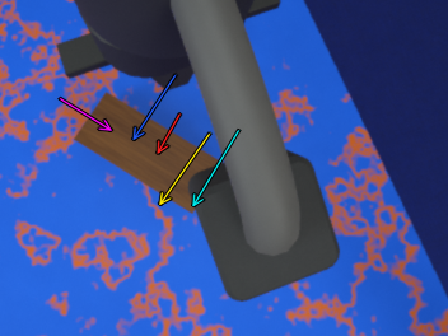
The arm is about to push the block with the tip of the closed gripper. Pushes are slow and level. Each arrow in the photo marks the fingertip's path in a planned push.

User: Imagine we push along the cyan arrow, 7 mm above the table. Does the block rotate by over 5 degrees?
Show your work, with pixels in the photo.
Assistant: The push goes from [238, 130] to [193, 205].
In the photo, it goes mostly down.
The center of mass is at [149, 153].
The push's line passes right of the center of mass.
Pushing down, right of the center of mass, turns it clockwise.
Answer: Yes.
